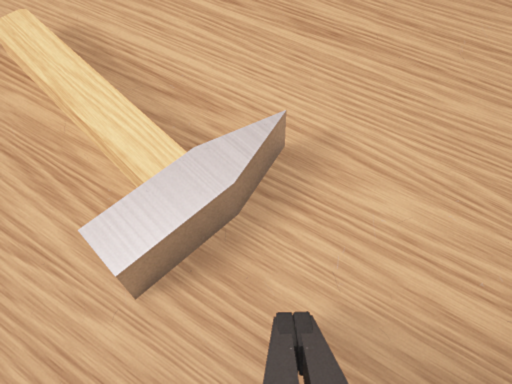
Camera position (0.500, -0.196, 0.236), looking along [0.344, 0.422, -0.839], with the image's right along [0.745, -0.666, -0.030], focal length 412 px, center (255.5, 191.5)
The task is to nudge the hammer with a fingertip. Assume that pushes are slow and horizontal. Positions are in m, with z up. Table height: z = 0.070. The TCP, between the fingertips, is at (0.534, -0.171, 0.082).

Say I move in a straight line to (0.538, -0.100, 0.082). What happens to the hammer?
It slides along with almost no turn.

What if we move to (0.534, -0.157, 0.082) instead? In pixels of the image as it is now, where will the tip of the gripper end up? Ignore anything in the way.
(266, 297)

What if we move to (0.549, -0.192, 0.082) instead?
(361, 341)

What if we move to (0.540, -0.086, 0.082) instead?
(171, 177)
